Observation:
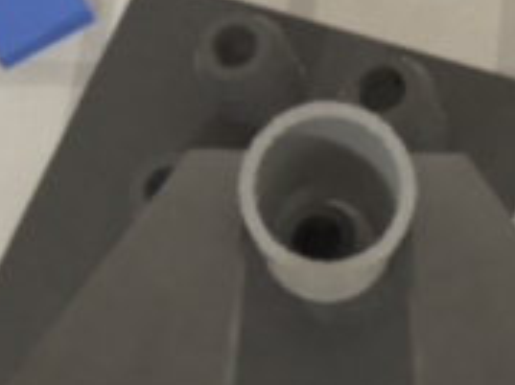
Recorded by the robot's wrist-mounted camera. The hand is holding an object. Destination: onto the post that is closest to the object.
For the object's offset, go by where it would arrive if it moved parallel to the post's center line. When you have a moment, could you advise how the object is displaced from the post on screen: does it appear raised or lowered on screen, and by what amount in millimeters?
Lowered, 0.8 mm
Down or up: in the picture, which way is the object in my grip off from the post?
down
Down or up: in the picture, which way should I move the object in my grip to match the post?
up
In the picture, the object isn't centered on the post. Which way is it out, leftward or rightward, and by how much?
Rightward, 2.0 mm
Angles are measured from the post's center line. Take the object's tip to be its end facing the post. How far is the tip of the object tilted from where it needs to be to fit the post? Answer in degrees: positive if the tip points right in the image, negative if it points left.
-13°
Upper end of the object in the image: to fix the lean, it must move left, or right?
left
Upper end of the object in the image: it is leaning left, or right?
right
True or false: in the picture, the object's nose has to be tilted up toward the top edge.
False
